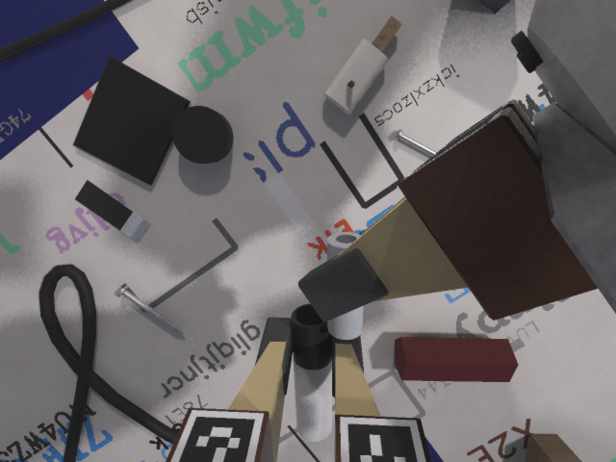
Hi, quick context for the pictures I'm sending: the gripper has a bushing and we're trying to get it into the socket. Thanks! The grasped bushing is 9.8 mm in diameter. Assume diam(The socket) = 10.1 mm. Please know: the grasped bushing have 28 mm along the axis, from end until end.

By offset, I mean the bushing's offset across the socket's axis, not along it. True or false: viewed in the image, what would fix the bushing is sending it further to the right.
False
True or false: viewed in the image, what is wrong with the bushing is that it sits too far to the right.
True
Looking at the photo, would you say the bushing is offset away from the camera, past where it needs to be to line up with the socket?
No
